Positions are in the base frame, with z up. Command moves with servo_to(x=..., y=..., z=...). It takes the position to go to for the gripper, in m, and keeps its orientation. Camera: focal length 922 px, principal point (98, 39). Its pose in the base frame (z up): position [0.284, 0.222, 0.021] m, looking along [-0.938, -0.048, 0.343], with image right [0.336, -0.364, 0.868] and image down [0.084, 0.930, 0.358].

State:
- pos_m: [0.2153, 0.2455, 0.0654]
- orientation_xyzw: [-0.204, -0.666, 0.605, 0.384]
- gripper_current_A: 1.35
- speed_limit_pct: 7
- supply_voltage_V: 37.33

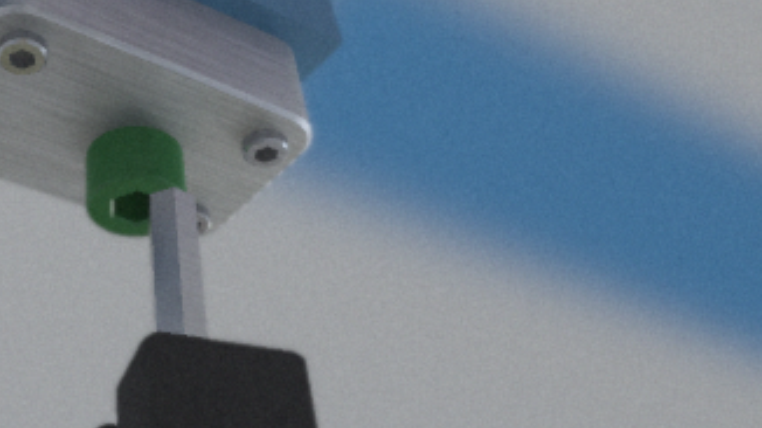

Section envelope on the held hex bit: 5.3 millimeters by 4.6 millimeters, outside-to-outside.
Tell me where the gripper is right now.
[0.2153, 0.2455, 0.0654]
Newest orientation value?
[-0.204, -0.666, 0.605, 0.384]
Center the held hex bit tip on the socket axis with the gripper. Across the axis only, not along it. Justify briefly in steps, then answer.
Now at [0.2153, 0.2455, 0.0654]
Move by [-0.0053, 0.0060, 0.0009]
x: 0.2153 - 0.0053 = 0.2100
y: 0.2455 + 0.0060 = 0.2515
z: 0.0654 + 0.0009 = 0.0663
Answer: servo_to(x=0.2100, y=0.2515, z=0.0663)
